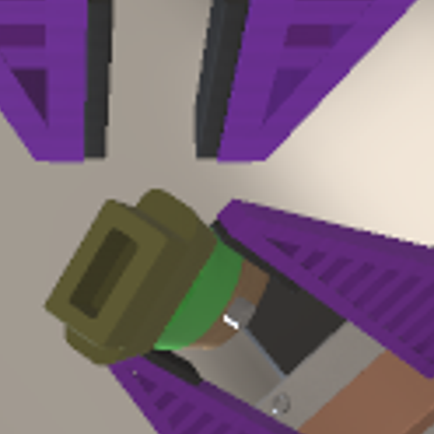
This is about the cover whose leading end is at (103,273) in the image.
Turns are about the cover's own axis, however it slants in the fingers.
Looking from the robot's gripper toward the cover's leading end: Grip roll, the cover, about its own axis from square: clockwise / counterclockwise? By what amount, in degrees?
Clockwise, 14°

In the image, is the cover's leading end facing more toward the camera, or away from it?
Toward

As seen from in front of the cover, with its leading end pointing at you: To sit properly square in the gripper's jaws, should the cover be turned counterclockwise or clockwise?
Clockwise

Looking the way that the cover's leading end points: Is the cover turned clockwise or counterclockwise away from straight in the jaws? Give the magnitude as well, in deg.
Clockwise, 14°
